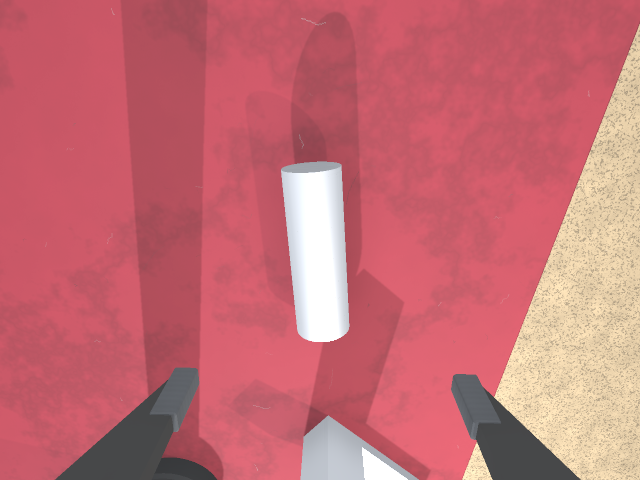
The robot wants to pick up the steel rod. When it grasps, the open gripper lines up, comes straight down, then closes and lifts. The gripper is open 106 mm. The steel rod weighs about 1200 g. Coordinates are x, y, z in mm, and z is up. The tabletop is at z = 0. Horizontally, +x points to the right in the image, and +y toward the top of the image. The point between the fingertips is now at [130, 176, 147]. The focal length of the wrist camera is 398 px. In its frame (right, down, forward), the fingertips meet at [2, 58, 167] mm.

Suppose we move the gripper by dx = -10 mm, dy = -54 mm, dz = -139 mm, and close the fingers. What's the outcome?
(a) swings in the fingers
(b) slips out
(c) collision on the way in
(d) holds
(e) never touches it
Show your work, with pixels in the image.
Open fingertips: [247, 314] and [380, 317]
Their height above the table: 7 mm
Way in: clear.
The fingers overlap it by 33 mm from their tips.
Width at the pads: 39 mm
Once gripped, the pads press on it head-on.
Weight: about 1200 g
Center of mass: [317, 252], 60 mm horizontally from the middle of where it's gripped
That's more twist than the pads can resist.
Answer: a

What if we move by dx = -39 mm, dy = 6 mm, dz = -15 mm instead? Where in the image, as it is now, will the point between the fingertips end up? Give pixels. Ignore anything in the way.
[240, 345]

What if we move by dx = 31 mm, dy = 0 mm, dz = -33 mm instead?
[388, 335]

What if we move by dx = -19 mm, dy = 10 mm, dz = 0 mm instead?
[279, 358]

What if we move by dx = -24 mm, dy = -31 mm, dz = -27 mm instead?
[277, 393]

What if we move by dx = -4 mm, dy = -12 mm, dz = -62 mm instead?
[319, 323]

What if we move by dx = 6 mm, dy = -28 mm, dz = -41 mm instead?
[337, 369]

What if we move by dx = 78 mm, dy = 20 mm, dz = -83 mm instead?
[457, 258]

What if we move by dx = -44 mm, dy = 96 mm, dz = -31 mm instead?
[219, 136]
